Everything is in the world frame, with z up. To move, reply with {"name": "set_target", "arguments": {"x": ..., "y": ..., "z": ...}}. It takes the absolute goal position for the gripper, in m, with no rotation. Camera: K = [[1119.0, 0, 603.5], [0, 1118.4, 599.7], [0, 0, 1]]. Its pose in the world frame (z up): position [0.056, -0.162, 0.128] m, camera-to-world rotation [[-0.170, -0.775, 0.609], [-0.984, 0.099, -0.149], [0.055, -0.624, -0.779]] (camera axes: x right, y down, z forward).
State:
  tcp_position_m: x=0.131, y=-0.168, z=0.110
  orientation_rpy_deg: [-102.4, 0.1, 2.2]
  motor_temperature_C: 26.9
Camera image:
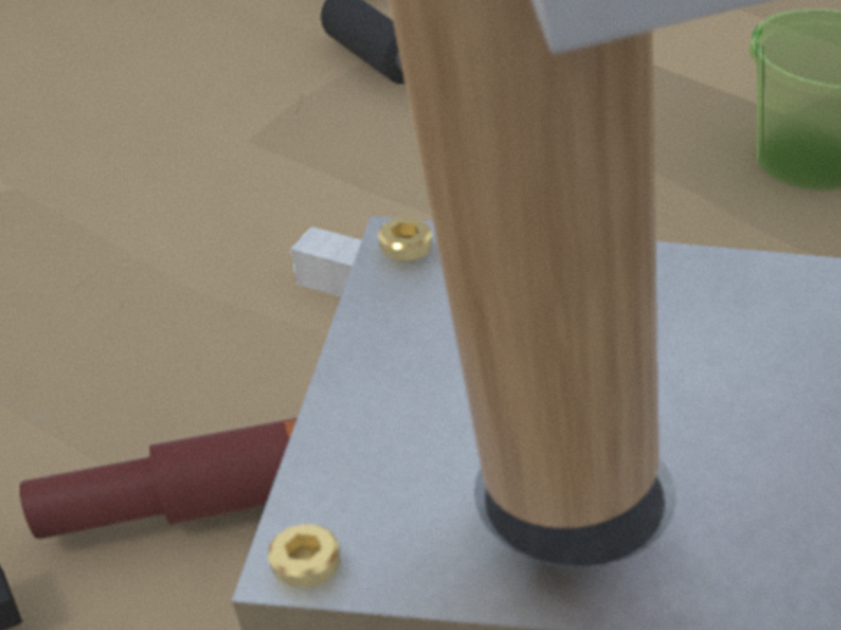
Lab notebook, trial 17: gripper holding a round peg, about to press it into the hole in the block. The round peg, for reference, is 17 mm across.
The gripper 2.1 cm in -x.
{"name": "set_target", "arguments": {"x": 0.110, "y": -0.168, "z": 0.110}}
